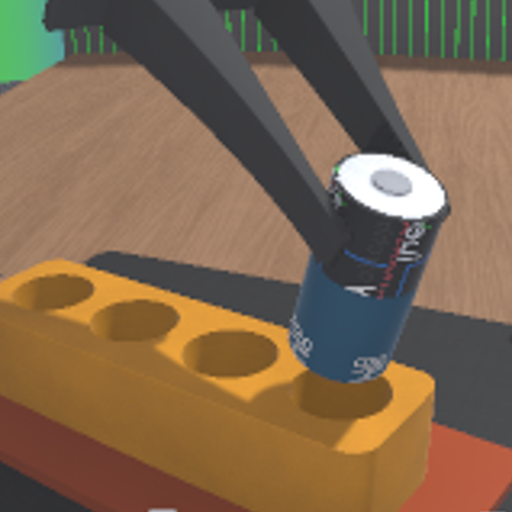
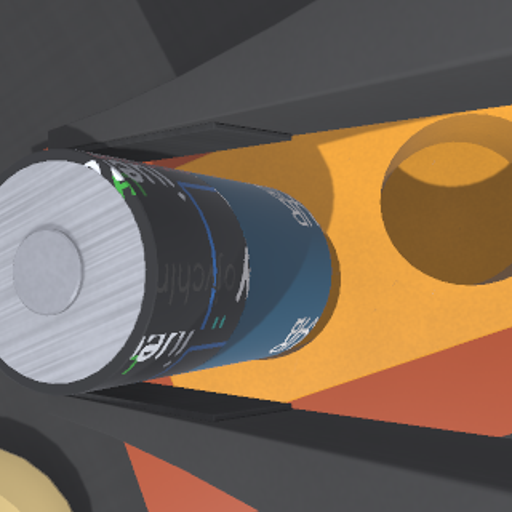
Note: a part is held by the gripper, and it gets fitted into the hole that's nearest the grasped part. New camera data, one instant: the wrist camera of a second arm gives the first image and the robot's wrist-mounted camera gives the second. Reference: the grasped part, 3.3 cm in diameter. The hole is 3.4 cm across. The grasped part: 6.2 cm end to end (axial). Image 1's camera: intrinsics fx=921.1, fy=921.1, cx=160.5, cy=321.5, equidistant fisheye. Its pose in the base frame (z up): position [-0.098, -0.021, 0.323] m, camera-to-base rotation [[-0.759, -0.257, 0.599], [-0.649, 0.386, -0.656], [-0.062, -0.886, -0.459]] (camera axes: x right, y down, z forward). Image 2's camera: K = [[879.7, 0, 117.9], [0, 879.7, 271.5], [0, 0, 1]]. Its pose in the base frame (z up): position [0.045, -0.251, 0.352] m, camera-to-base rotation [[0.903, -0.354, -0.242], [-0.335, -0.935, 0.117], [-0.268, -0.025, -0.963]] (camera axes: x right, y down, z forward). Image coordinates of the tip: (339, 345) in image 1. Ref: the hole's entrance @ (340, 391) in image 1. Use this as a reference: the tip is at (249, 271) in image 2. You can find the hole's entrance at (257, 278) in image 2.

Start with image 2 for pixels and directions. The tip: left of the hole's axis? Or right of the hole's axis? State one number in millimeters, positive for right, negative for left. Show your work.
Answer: Tip at (249, 271), hole at (257, 278)
Gap along the axis ≈ 16.8 mm
Pushed straight in, it lands at (259, 273)
Its miss has a component of 1.7 px right
Scale that way ≈ 4.81 px/mm
Offset = 1.7 / 4.81 = 0.4 mm
=> +0.4
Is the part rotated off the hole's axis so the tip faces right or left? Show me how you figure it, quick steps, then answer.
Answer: Tip at (249, 271)
50 mm back along its center line: (98, 271)
If it were straight, that would be at (203, 262)
The difference has a component of 109.3 px left
At about 6.96 px/mm, that's 109.3 / 6.96 = 15.7 mm
Its tail end leans asin(15.7 / 50) = 18° that way, so its tip points right
=> Right
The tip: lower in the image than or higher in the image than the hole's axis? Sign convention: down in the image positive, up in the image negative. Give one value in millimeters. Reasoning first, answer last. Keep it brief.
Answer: Tip at (249, 271), hole at (257, 278)
Gap along the axis ≈ 16.8 mm
Pushed straight in, it lands at (259, 273)
Its miss has a component of 5.0 px up in the image
Scale that way ≈ 4.78 px/mm
Offset = 5.0 / 4.78 = 1.0 mm
=> -1.0
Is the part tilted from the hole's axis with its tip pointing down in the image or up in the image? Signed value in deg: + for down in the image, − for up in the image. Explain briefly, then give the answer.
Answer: Tip at (249, 271)
50 mm back along its center line: (98, 271)
If it were straight, that would be at (203, 262)
The difference has a component of 7.7 px down in the image
At about 7.15 px/mm, that's 7.7 / 7.15 = 1.1 mm
Its tail end leans asin(1.1 / 50) = 1° that way, so its tip points up in the image
=> -1
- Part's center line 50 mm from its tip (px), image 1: (381, 216)
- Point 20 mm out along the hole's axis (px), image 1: (343, 336)
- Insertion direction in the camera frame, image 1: [0.06, 0.89, 0.46]
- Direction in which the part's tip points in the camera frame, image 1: [-0.11, 0.73, 0.67]
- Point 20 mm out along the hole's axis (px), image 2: (245, 277)
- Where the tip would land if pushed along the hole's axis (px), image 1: (337, 391)
